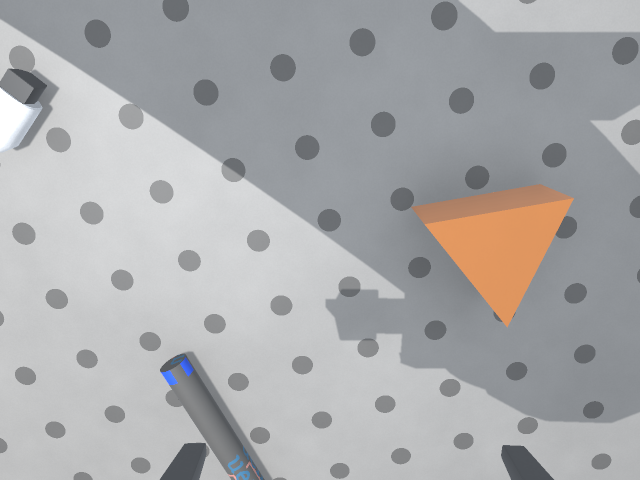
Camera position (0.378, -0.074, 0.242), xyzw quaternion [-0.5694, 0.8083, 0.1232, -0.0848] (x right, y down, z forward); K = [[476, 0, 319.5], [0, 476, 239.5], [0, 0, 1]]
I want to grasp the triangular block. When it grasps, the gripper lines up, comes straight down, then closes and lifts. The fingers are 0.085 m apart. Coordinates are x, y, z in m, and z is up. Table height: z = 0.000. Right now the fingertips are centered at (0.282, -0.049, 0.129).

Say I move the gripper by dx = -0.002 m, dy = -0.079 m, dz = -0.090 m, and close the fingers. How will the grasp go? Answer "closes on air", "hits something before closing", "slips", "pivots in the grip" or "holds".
closes on air

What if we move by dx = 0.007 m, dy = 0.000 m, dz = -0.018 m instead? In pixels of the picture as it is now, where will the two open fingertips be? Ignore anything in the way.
(210, 390) and (476, 392)

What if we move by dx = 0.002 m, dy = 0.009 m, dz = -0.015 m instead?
(188, 416) and (456, 418)

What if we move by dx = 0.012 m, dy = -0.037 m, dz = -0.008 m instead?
(312, 360) and (606, 363)

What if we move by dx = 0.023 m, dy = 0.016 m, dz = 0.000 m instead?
(120, 401) and (426, 403)

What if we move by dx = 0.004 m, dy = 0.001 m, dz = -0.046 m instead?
(227, 352) and (452, 353)

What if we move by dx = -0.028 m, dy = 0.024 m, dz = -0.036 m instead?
(199, 455) and (422, 457)
